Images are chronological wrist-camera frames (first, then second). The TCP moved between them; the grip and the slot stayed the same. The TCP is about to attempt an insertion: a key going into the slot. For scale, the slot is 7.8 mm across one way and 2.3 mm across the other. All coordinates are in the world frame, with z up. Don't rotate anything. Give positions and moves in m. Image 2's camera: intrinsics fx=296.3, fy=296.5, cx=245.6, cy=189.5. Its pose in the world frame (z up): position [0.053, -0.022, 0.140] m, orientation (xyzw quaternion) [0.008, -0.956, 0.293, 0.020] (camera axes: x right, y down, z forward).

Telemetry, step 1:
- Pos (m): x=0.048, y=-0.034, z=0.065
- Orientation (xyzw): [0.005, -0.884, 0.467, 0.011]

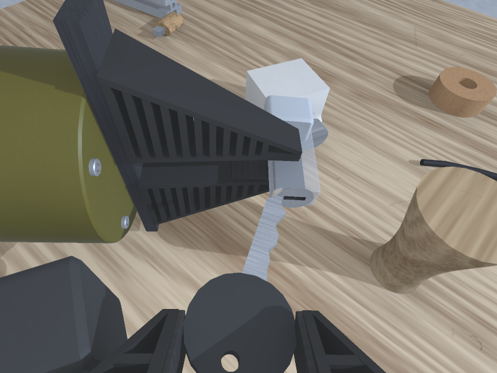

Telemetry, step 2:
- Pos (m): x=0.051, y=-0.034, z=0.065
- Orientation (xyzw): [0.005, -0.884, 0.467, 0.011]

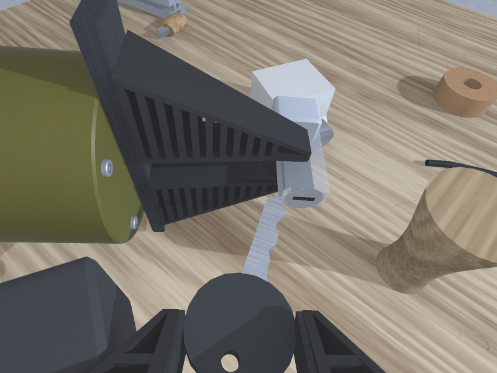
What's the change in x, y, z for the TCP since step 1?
x=0.003, y=0.000, z=0.000

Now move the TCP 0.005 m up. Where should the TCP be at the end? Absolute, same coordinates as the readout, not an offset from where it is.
x=0.051, y=-0.034, z=0.070
